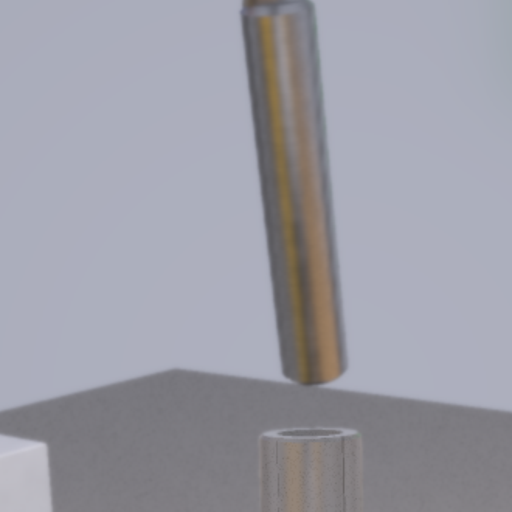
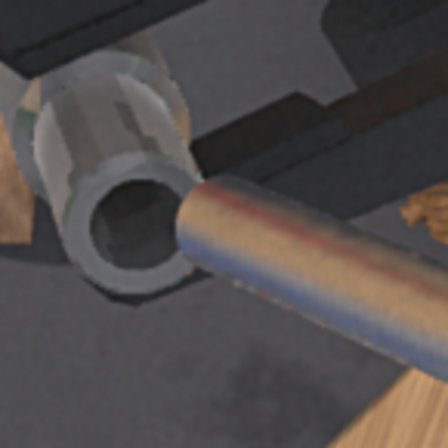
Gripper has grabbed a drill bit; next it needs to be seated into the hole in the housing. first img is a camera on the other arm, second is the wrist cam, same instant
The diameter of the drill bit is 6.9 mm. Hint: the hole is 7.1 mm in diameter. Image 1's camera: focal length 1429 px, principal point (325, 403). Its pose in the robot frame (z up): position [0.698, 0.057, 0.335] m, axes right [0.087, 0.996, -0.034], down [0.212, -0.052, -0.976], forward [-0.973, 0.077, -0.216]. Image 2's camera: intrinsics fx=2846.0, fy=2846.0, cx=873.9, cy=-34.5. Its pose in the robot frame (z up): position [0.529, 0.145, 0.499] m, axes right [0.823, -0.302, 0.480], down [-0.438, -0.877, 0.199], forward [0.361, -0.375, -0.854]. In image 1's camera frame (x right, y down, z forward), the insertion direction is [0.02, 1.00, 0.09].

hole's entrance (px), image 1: (310, 432)
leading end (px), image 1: (315, 374)
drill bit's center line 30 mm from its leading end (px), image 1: (285, 82)
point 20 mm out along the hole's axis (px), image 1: (306, 243)
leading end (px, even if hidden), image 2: (214, 219)
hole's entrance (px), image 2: (139, 224)
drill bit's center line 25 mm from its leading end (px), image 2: (410, 307)
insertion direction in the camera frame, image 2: [-0.36, -0.23, 0.90]
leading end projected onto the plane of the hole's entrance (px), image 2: (200, 192)
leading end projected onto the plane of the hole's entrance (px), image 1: (317, 437)

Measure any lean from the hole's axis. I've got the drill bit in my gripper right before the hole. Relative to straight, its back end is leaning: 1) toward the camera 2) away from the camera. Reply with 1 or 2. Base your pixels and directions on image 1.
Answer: 1

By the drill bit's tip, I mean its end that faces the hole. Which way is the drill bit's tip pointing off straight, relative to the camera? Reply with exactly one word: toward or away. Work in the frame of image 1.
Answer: away

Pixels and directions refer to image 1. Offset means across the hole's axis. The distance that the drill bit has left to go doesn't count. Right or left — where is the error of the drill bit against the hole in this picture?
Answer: Right

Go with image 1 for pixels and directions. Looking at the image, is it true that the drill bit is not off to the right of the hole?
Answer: No

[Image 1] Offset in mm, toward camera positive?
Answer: 5 mm

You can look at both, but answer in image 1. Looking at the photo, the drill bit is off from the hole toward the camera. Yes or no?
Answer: Yes

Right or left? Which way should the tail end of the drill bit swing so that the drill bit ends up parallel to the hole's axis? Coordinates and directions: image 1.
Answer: right
